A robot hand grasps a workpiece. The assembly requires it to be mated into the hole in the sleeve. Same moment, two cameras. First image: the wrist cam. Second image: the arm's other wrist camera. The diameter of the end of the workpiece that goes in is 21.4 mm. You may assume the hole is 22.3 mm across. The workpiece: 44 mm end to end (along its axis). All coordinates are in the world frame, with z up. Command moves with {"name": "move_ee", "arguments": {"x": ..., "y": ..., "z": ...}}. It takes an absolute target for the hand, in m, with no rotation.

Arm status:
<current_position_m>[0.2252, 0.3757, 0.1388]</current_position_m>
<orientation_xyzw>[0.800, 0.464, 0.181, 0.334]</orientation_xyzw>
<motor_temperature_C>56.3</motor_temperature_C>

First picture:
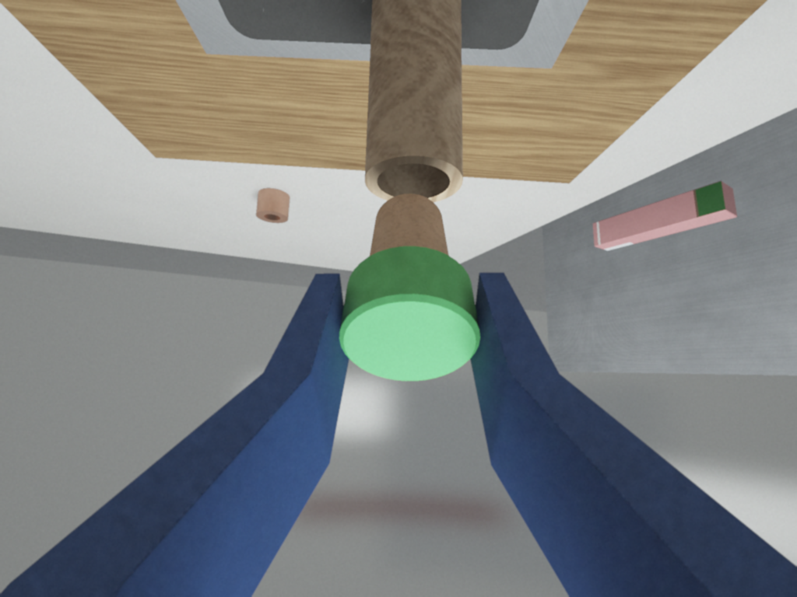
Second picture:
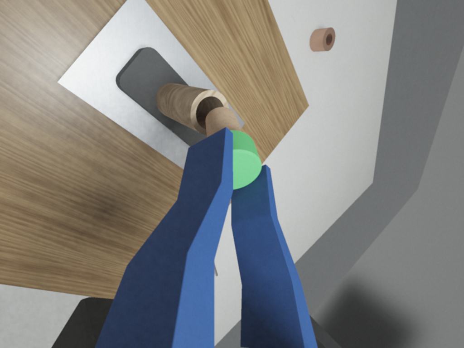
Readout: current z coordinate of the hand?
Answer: 0.1388

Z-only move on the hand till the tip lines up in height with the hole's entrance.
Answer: {"name": "move_ee", "arguments": {"x": 0.2252, "y": 0.3757, "z": 0.1249}}
